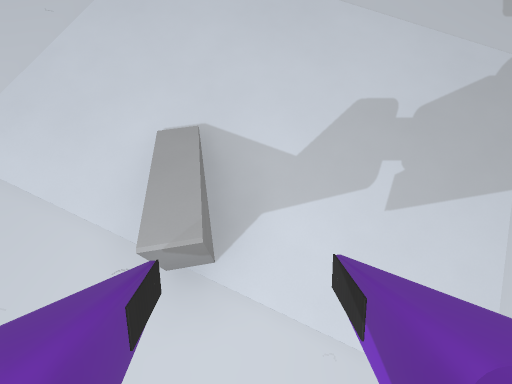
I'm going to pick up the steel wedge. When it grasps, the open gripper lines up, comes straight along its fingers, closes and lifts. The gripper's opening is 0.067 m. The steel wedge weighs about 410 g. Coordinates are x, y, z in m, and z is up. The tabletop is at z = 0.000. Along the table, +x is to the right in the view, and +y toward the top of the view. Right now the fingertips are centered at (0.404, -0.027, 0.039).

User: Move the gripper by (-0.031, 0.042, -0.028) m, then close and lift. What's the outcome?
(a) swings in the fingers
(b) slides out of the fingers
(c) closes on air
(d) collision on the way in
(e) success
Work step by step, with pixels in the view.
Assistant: Open fingertips: (123, 199) and (252, 196)
Their height above the table: 0.011 m
Way in: clear.
The fingers overlap it by 0.046 m from their tips.
Width at the pads: 0.027 m
Once gripped, the pads press on it head-on.
Weight: about 410 g
Center of mass: (180, 202)
The pads can hold that.
Answer: e
